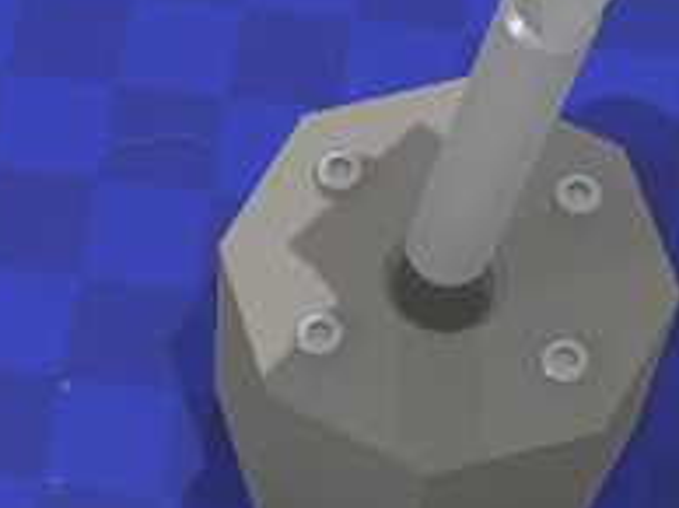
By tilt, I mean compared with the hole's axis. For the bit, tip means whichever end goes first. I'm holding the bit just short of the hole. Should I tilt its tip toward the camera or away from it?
Toward the camera.
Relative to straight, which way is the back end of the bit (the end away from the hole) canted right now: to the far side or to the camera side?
Camera side
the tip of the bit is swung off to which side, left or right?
left
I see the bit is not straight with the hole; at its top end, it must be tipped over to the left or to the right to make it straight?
It must be tipped to the left.
